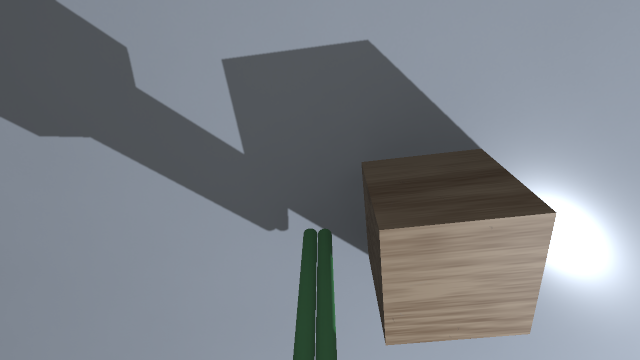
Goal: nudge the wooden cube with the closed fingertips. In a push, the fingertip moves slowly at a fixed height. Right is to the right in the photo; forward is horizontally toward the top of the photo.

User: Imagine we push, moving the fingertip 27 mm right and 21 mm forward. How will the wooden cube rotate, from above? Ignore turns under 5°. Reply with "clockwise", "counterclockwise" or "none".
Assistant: clockwise

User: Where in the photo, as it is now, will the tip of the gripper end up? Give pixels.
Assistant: (403, 199)

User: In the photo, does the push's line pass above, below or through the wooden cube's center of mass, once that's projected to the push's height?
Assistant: Above it
